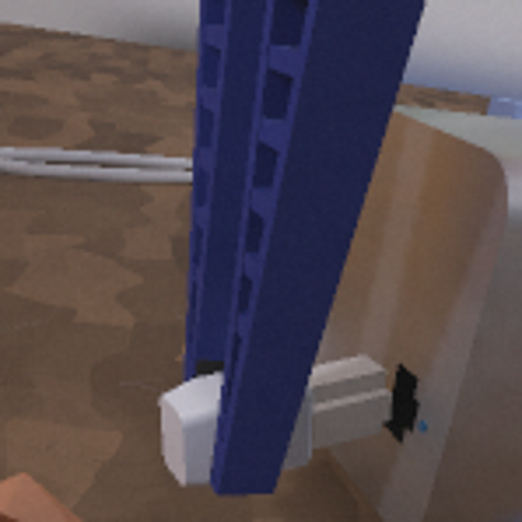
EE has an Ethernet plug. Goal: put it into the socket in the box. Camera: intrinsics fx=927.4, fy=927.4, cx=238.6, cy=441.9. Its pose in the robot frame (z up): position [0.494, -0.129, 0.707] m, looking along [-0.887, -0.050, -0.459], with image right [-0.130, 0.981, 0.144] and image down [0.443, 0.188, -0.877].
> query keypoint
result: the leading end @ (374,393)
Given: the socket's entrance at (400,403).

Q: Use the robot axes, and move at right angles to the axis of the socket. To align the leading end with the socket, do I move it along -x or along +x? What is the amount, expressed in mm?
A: +x, 3.0 mm
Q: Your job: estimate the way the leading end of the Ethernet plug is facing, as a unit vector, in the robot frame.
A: [-0.53, 0.83, 0.16]
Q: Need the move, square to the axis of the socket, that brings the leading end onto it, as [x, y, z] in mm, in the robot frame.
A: [3.0, 1.4, -0.2]
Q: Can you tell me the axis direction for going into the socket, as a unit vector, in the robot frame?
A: [-0.42, 0.91, 0.00]
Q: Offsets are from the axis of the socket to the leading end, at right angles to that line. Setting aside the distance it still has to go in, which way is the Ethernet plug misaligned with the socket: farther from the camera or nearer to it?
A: Farther
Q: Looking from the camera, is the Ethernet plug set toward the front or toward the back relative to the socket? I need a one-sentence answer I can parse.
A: It is set toward the back.
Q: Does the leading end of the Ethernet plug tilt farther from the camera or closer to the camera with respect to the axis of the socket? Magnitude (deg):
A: farther, 2.5 degrees
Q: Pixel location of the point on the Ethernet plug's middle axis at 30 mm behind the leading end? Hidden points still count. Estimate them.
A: (211,431)
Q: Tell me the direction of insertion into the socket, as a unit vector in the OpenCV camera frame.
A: [0.94, -0.02, 0.33]
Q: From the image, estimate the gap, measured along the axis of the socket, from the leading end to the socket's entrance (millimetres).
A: 3.3 mm
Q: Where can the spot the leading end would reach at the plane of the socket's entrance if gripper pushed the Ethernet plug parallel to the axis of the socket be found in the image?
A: (392,393)
